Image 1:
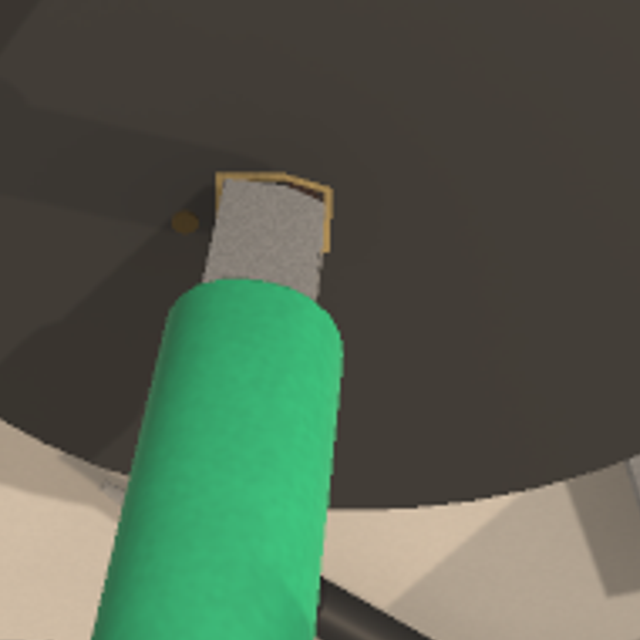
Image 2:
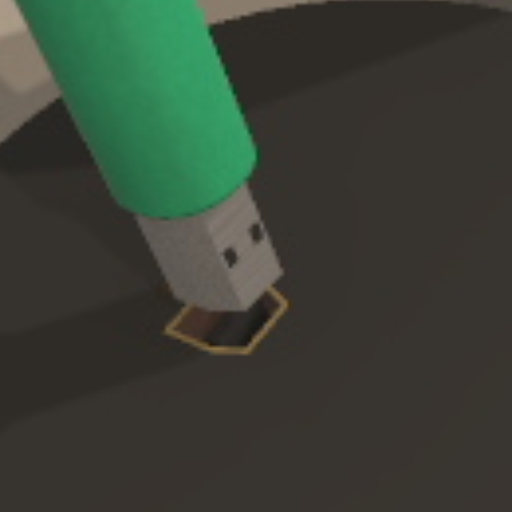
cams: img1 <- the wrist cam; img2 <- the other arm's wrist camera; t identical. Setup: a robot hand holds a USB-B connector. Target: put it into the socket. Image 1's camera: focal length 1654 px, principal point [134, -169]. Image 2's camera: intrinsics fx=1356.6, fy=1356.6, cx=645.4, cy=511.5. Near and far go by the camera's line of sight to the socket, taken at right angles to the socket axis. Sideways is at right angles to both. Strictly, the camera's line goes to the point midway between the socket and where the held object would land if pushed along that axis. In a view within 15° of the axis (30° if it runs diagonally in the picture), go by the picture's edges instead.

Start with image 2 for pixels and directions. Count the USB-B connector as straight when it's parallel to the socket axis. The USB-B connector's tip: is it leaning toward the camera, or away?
toward
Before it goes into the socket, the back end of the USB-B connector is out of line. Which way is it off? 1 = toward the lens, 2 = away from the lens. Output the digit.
2
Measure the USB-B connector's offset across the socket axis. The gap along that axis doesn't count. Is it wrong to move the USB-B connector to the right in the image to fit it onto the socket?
Yes
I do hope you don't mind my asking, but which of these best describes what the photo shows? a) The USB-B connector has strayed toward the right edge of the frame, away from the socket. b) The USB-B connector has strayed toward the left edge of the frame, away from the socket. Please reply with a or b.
a
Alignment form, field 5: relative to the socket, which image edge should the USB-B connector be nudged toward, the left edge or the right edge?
Left edge
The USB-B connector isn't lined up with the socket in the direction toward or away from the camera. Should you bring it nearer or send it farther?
Nearer
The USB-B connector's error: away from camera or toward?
Away from the camera.
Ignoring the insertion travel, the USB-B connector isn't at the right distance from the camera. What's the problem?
It's too far from the camera.
